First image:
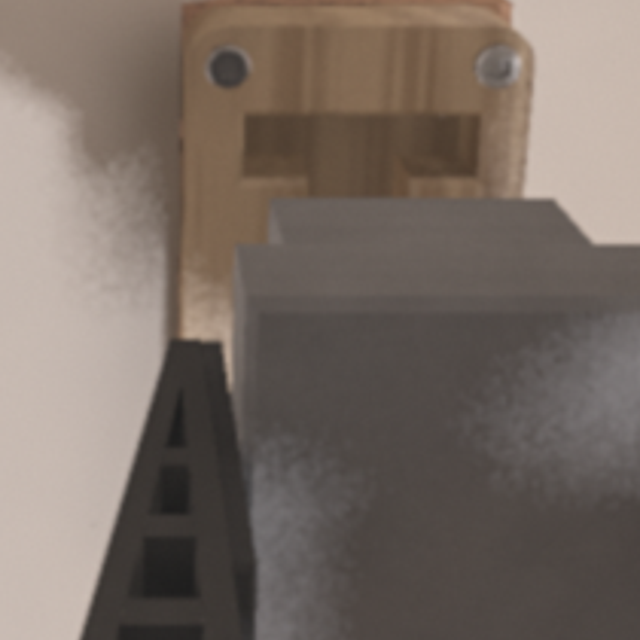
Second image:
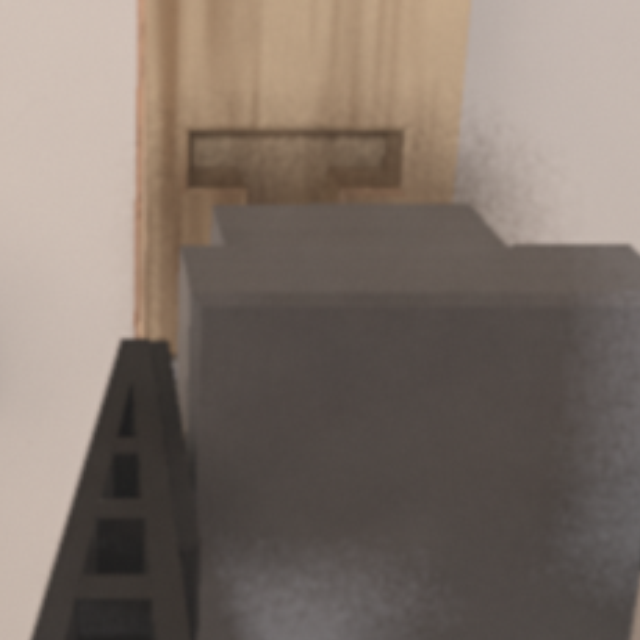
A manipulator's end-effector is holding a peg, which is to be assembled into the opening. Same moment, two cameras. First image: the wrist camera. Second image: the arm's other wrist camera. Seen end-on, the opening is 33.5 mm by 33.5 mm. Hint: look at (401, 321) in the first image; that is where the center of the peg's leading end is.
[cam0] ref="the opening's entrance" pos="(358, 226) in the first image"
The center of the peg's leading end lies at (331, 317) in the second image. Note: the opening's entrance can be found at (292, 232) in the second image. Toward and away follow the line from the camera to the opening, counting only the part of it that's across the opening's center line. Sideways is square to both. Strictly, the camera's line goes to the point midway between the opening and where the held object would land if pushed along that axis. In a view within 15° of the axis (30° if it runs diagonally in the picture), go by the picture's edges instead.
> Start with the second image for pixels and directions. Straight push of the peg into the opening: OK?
Yes. It's lined up and straight, so guide it straight in.

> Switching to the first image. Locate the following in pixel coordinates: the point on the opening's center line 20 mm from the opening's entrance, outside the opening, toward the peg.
(387, 290)

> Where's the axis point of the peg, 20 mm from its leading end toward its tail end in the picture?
(443, 413)

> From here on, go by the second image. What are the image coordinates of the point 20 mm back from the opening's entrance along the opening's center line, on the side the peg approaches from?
(319, 290)

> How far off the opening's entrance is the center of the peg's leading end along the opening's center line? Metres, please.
0.0280 m

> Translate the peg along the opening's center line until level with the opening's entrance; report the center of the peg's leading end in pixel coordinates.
(292, 232)

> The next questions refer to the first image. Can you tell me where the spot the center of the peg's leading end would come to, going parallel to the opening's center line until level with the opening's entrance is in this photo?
(358, 227)

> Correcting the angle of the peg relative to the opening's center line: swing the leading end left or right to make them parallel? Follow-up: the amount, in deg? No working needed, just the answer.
0°
